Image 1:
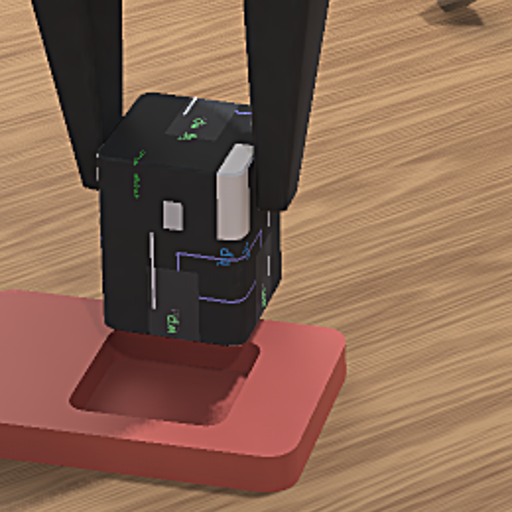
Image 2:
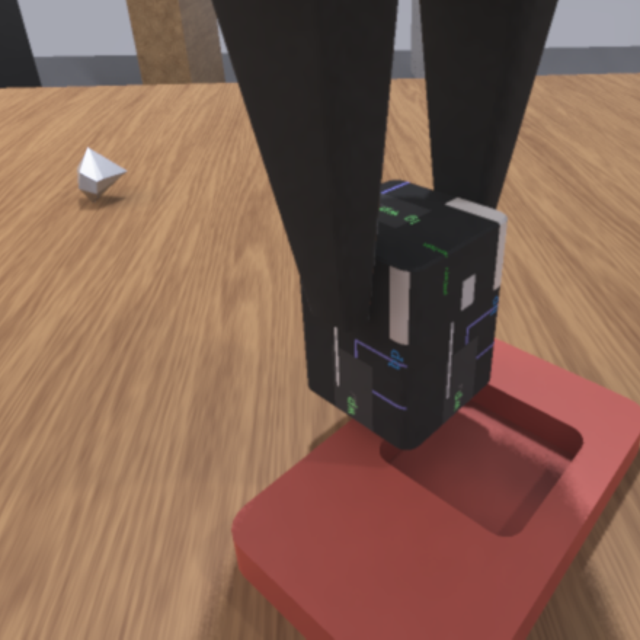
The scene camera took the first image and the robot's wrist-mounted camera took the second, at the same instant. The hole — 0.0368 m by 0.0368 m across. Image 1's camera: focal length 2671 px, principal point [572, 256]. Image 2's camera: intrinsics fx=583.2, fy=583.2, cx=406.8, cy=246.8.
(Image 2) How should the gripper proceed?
Move the grasped object 20 mm right and 13 mm towards the camera. Then slide it straight in.
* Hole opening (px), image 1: [166, 375]
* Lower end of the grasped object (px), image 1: [194, 302]
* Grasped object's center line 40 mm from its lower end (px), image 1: [190, 153]
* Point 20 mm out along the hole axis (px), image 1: [162, 300]
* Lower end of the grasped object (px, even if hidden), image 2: [400, 382]
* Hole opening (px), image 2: [482, 443]
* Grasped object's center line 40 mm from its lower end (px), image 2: [402, 239]
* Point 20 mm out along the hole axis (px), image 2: [488, 376]
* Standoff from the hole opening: 5 mm
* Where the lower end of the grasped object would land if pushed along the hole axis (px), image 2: [400, 397]
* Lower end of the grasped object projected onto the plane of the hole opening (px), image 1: [194, 320]

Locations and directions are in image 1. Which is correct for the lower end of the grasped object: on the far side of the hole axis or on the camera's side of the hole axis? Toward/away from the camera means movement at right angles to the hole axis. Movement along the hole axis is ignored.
Far side
